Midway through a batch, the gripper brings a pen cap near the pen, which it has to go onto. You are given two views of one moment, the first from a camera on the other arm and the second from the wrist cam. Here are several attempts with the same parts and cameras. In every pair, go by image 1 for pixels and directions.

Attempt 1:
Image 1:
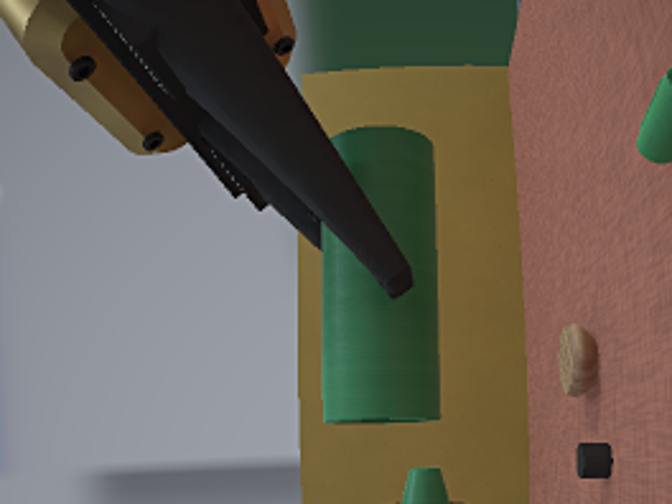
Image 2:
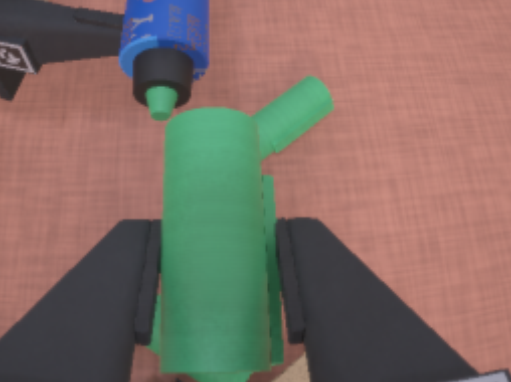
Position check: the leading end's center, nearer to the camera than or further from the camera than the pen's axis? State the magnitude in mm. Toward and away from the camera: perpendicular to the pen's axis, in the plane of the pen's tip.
further, 12 mm

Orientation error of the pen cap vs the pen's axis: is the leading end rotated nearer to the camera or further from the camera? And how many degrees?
nearer, 1°
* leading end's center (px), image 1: (382, 421)
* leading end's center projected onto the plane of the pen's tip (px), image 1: (383, 465)
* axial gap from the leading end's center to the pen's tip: 7 mm

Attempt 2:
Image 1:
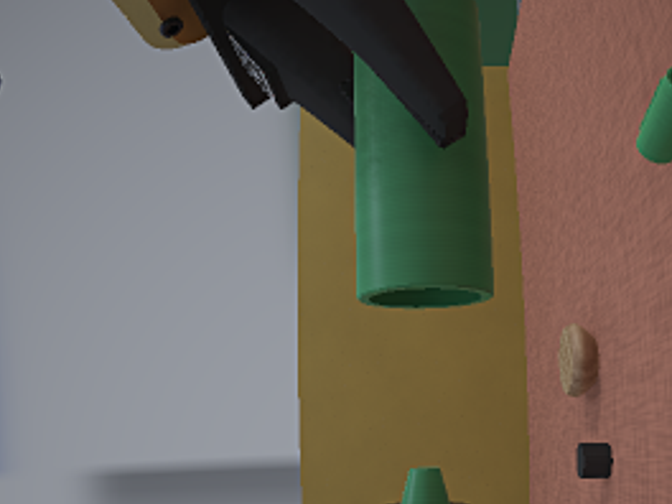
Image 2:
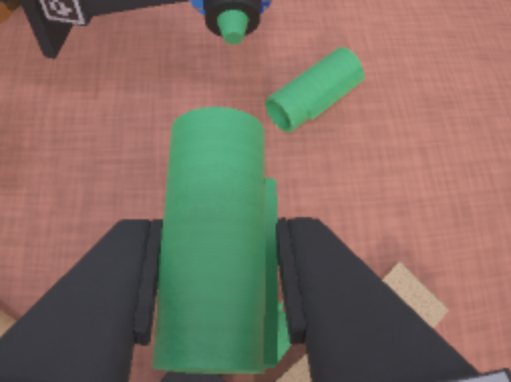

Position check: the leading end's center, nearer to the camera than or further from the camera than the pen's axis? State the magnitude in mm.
nearer, 4 mm

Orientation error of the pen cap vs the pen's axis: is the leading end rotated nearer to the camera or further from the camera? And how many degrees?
further, 2°
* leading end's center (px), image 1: (425, 298)
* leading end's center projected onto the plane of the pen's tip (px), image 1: (429, 469)
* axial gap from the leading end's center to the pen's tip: 24 mm
